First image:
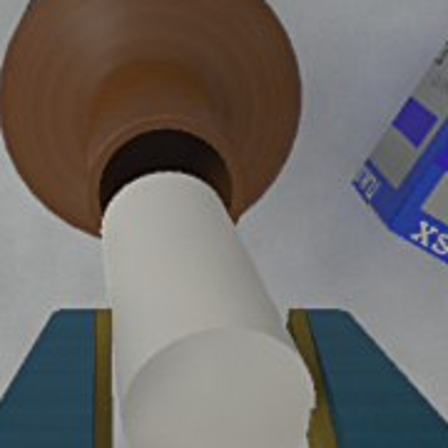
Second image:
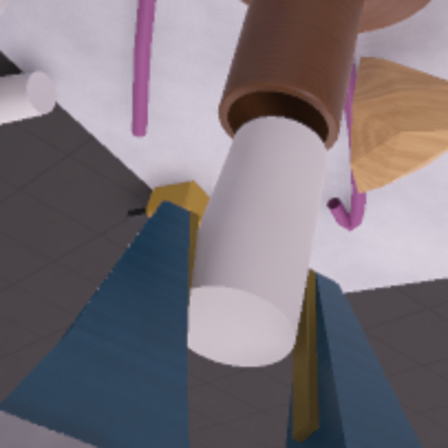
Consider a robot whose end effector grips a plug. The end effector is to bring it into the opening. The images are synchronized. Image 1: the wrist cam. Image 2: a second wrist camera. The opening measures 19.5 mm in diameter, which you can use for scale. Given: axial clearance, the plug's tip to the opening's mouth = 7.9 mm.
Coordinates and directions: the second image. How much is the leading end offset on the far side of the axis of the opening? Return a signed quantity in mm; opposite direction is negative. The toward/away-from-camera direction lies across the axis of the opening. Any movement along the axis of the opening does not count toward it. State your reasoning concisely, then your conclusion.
The second image: leading end at (279, 153), opening at (277, 124)
The first image: leading end at (164, 229), opening at (165, 193)
Let g be the gap along the axis, d the offset away from the second image's camera, and s the offset to the right in the second image
s ≈ 1.6 mm
In the second image it looks 4.9 mm out along the axis: 0.79 g + 0.61 d = 4.9
In the first image it looks 5.0 mm out along the axis: 0.32 g - 0.92 d + 0.21 s = 5.0
Solving: g = 8.0 mm, d = -2.3 mm
Final answer: -2.3

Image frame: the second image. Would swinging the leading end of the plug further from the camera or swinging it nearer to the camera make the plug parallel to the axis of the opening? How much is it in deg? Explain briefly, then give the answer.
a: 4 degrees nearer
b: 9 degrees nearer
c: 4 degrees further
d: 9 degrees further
Leading end at (279, 153)
30 mm back along its center line: (244, 280)
If it were straight, that would be at (245, 296)
The difference has a component of 13.4 px nearer to the camera
At about 2.91 px/mm, that's 13.4 / 2.91 = 4.6 mm
Its back end leans asin(4.6 / 30) = 9° that way, so its leading end points further from the camera
Final answer: b

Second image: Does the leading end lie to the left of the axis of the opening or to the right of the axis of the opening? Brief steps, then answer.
Leading end at (279, 153), opening at (277, 124)
Gap along the axis ≈ 7.9 mm
Pushed straight in, it lands at (287, 119)
Its miss has a component of 8.4 px to the right
Scale that way ≈ 5.33 px/mm
Offset = 8.4 / 5.33 = 1.6 mm
Final answer: Right
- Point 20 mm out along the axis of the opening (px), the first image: (174, 244)
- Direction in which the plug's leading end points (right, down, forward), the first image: [-0.09, -0.37, 0.92]
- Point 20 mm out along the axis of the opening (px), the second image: (256, 211)
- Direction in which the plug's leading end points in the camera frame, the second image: [0.18, -0.68, 0.71]
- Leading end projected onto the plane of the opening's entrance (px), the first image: (161, 210)

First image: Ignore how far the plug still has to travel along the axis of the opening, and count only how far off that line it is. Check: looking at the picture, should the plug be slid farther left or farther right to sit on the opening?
Farther right

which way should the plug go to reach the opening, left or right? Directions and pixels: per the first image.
right
